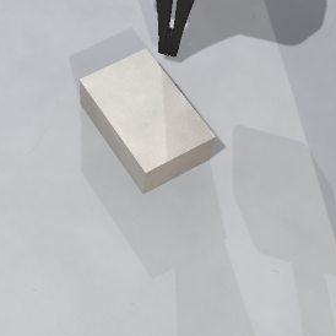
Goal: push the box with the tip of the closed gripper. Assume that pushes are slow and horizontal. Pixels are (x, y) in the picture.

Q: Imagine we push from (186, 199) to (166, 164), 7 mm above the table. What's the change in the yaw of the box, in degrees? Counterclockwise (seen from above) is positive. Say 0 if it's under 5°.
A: 0
